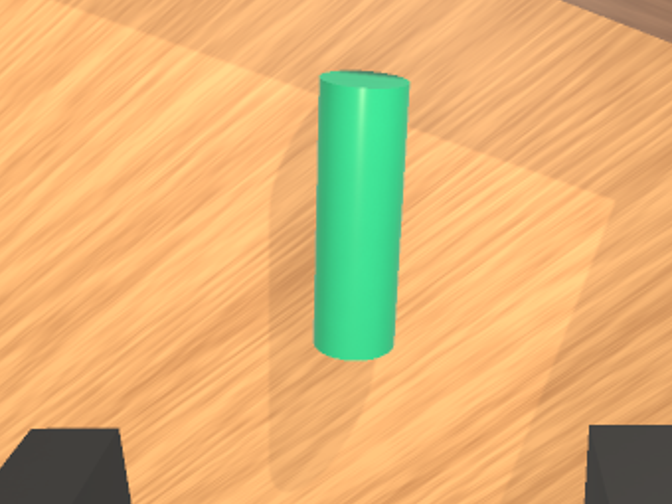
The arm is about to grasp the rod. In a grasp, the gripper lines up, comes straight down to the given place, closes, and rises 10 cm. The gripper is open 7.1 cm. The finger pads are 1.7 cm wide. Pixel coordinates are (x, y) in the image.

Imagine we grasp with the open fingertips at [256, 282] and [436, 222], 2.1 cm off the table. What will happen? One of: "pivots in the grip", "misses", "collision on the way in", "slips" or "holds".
slips
